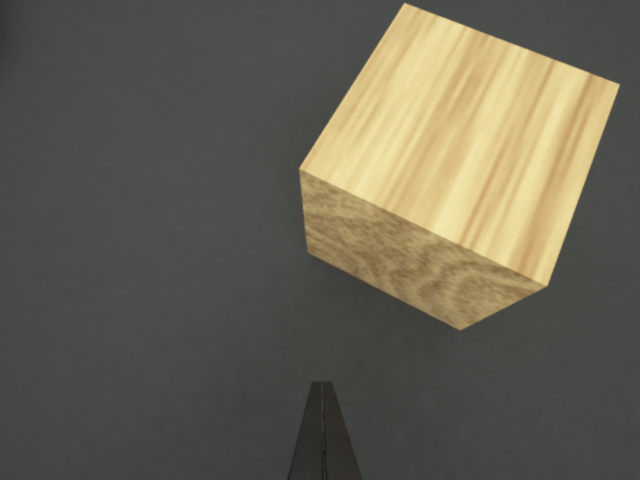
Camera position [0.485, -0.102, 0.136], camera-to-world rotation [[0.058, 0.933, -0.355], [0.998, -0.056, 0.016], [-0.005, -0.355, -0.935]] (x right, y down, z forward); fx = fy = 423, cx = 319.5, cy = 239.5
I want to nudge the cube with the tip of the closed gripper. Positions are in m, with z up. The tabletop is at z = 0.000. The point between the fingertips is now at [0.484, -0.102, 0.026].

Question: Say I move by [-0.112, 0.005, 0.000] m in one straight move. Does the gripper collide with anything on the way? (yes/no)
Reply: yes

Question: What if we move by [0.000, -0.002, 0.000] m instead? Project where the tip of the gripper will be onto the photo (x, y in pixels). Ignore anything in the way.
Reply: [312, 395]
